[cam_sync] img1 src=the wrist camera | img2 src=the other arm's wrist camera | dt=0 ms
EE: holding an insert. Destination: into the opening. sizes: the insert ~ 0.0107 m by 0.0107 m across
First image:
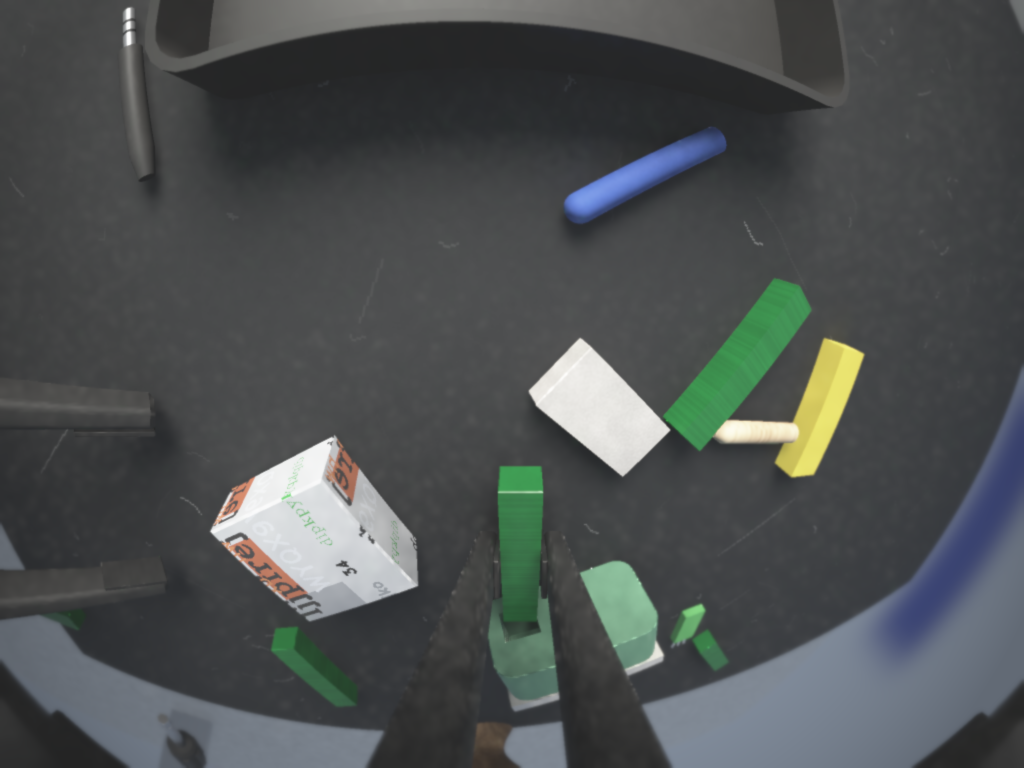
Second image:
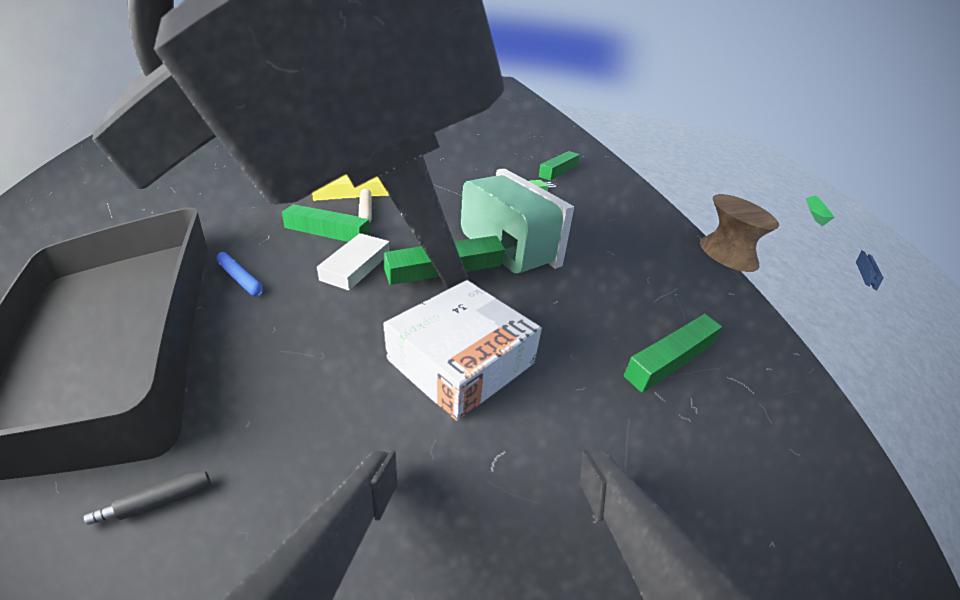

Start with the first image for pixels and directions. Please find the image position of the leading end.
[520, 608]

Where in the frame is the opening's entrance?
[519, 622]

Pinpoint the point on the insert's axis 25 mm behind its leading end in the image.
[520, 561]

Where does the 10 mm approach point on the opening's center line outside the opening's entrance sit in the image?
[513, 608]

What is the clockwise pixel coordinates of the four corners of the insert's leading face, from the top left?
[504, 596], [536, 596], [536, 621], [503, 621]

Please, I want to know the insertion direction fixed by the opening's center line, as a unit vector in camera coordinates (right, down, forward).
[0.21, 0.87, 0.44]

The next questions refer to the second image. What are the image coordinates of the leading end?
[499, 250]

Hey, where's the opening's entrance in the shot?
[508, 245]

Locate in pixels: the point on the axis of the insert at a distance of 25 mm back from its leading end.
[451, 258]

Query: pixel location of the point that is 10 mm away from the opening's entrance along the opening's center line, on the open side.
[492, 250]

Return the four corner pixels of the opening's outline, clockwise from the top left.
[502, 228], [517, 239], [515, 261], [500, 250]

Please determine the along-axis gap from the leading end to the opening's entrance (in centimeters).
0.4

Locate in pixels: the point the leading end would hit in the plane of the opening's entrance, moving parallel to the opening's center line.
[505, 248]

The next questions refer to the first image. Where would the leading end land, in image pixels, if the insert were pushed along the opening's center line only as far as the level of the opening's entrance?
[522, 615]

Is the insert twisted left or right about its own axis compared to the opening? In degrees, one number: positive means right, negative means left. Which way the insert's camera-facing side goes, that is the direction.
-13

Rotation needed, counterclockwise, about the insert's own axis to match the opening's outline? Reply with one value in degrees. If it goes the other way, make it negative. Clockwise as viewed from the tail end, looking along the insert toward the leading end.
13

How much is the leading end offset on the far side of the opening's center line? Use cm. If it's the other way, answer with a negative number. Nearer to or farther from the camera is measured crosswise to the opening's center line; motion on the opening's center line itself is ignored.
0.3

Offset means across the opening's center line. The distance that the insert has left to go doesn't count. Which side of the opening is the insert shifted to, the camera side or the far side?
The far side, 3 mm.

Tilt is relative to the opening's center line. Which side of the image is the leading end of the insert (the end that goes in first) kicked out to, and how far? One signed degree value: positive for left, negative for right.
12°

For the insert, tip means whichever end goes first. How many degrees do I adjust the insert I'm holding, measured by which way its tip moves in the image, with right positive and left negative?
12°

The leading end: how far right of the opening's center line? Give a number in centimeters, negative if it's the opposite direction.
0.2
